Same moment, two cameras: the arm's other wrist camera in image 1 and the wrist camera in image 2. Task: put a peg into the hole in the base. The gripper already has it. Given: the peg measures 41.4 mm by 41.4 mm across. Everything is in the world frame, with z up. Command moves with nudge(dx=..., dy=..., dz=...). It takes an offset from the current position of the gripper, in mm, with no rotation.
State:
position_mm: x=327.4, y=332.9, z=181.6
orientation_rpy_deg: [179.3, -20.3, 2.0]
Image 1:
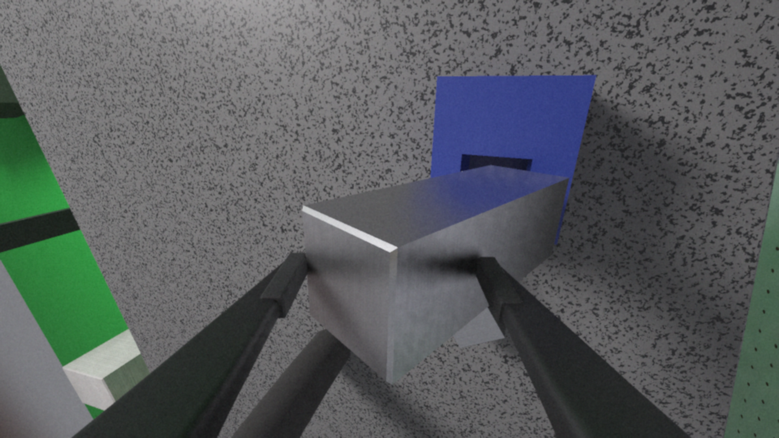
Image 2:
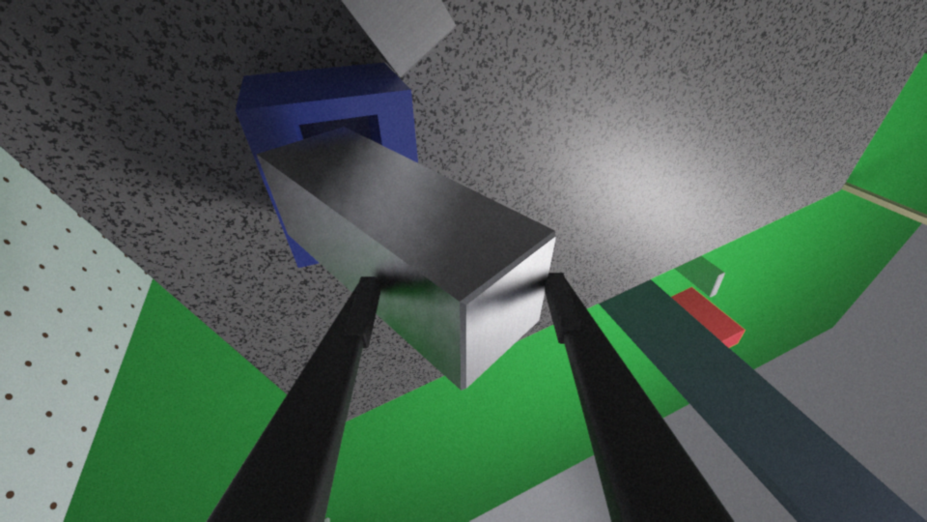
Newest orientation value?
[179.3, -20.3, 2.0]

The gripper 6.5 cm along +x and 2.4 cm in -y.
nudge(dx=65.0, dy=-24.0, dz=0.0)
